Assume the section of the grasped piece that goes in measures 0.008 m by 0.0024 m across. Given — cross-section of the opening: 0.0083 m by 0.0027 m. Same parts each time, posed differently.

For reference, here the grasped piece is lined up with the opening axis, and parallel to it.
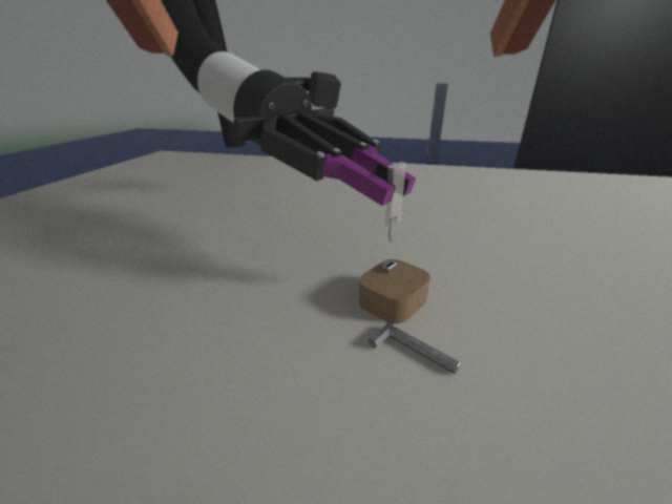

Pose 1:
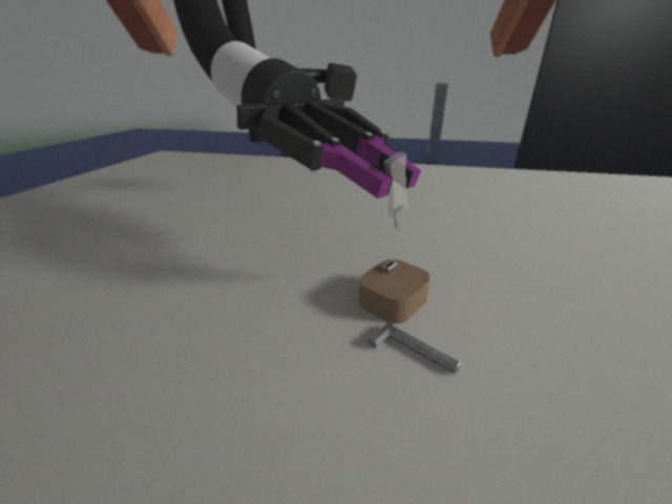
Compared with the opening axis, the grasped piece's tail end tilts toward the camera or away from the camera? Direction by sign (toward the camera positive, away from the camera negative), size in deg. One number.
+13
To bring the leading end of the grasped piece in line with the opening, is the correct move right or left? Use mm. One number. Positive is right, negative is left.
-5
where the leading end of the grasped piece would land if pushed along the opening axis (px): (396, 264)
